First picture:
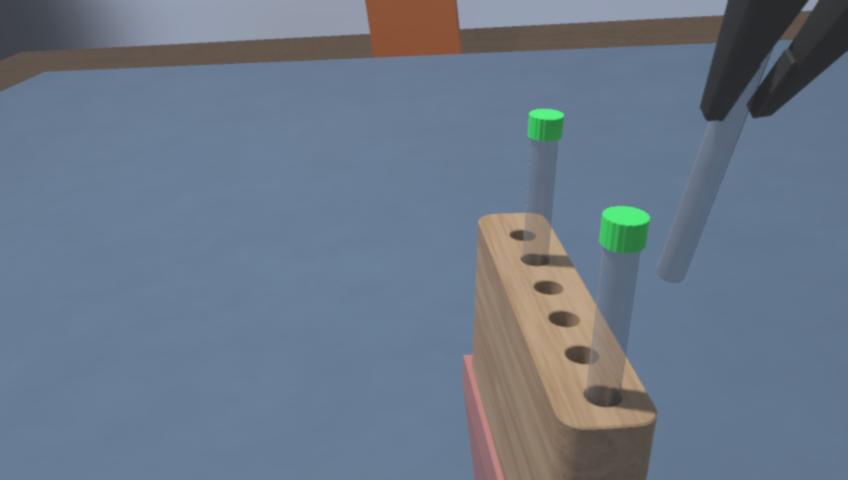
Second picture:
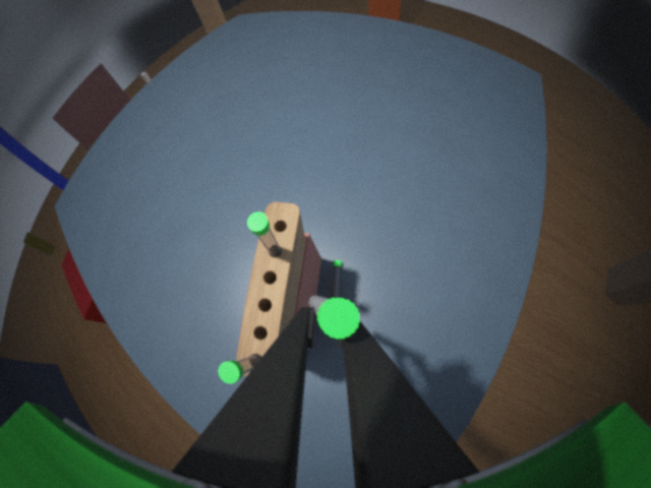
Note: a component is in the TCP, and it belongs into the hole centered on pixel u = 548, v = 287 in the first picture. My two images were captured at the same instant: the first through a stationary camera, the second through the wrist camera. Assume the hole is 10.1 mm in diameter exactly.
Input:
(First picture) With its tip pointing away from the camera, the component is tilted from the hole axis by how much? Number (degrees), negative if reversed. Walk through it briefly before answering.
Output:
If it were straight, the component would be seen about 63° from end-on
It's seen about 59° from end-on
Its tail end leans 63 - 59 = 4° closer to the camera, so its tip points farther from the camera
Answer: 4
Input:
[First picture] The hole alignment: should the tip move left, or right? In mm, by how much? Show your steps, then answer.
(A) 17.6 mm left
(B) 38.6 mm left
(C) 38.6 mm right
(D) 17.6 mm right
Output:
Tip at (669, 275), hole at (548, 287)
Gap along the axis ≈ 10.1 mm
Pushed straight in, it lands at (665, 302)
Its miss has a component of 117.3 px right
Scale that way ≈ 3.04 px/mm
Offset = 117.3 / 3.04 = 38.6 mm
Answer: B
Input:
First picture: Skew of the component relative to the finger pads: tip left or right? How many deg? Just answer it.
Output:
Left, 6 degrees
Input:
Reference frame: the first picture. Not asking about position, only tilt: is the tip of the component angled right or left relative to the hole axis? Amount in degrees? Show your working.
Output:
Tip at (669, 275)
50 mm back along its center line: (720, 138)
If it were straight, that would be at (692, 129)
The difference has a component of 28.0 px right
At about 3.5 px/mm, that's 28.0 / 3.5 = 8.0 mm
Its tail end leans asin(8.0 / 50) = 9° that way, so its tip points left
Answer: Left, 9 degrees
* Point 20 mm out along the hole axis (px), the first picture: (553, 234)
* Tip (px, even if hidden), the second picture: (315, 302)
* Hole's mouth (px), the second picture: (270, 277)
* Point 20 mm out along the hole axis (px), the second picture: (263, 271)
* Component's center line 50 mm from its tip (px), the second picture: (322, 307)
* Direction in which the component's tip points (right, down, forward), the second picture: [-0.11, 0.18, 0.98]
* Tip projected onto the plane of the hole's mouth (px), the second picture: (316, 303)
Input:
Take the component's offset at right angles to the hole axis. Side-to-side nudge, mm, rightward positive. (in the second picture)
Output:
-33.9 mm
